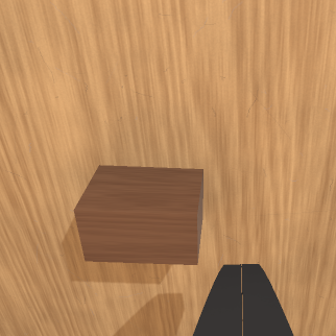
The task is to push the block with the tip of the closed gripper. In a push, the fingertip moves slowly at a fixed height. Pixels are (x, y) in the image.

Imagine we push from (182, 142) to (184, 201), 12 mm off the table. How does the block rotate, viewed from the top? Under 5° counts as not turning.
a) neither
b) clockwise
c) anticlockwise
b
